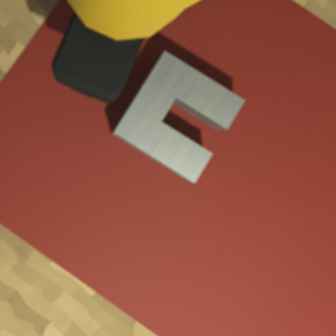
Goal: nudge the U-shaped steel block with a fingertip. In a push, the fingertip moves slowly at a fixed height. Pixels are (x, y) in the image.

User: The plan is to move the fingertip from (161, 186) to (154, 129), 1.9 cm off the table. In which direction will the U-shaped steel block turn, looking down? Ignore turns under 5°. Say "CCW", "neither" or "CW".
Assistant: CW
